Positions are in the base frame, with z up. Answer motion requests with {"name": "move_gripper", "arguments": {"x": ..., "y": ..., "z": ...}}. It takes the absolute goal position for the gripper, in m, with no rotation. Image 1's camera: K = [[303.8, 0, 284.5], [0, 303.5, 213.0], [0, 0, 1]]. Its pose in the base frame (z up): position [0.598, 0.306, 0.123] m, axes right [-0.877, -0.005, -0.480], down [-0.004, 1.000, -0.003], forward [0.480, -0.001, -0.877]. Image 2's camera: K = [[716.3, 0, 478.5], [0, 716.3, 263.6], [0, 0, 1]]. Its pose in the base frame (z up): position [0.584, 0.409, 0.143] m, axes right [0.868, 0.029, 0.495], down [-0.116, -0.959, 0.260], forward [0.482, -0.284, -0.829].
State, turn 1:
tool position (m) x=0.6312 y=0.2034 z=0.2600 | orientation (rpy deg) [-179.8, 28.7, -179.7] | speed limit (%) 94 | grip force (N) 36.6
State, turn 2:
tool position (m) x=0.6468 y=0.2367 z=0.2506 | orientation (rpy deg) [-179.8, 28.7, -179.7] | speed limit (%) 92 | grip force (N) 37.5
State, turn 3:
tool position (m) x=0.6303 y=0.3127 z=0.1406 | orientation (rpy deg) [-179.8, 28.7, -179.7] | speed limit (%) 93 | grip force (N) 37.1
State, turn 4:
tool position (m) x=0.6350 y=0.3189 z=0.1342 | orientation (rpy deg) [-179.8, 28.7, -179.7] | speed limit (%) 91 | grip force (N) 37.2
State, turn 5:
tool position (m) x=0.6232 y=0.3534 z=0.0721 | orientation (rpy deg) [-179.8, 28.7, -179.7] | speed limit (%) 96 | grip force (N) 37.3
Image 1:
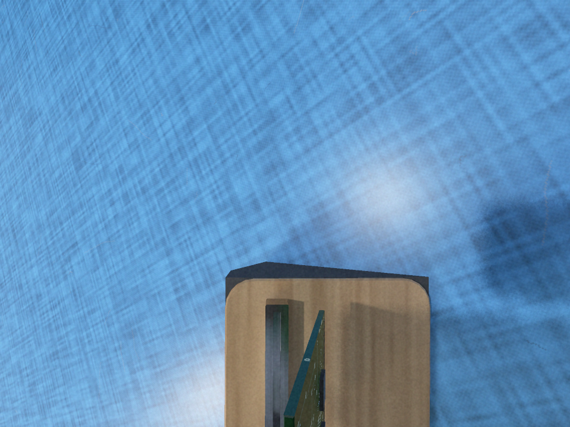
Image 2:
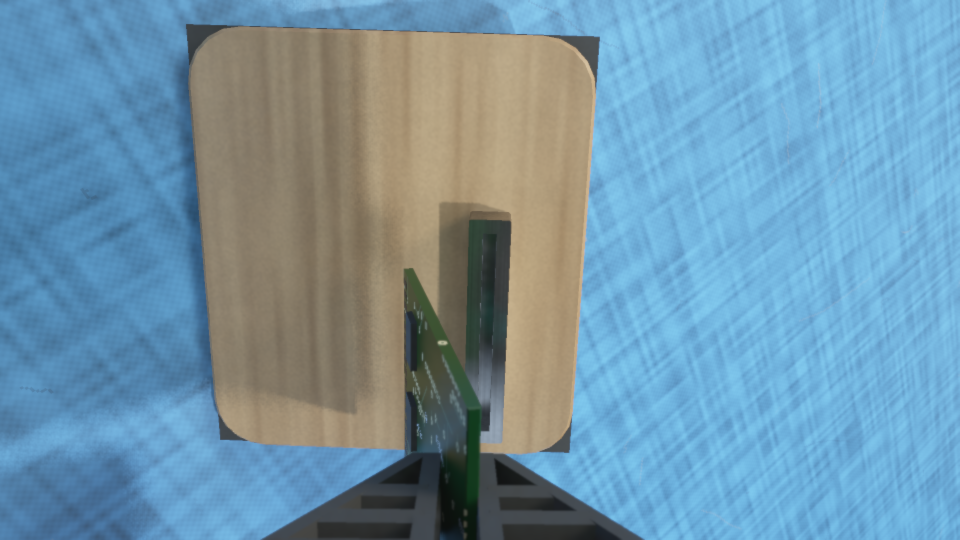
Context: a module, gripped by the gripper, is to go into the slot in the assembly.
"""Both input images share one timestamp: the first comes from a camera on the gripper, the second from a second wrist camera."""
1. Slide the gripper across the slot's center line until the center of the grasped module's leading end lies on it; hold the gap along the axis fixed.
{"name": "move_gripper", "arguments": {"x": 0.6348, "y": 0.3572, "z": 0.0791}}

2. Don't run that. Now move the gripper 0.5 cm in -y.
{"name": "move_gripper", "arguments": {"x": 0.6232, "y": 0.3484, "z": 0.0721}}

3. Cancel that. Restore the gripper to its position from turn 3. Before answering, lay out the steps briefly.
Now at x=0.6232 y=0.3534 z=0.0721
Move by x=0.0071 y=-0.0407 z=0.0685
x: 0.6232 + 0.0071 = 0.6303
y: 0.3534 - 0.0407 = 0.3127
z: 0.0721 + 0.0685 = 0.1406
=> {"name": "move_gripper", "arguments": {"x": 0.6303, "y": 0.3127, "z": 0.1406}}
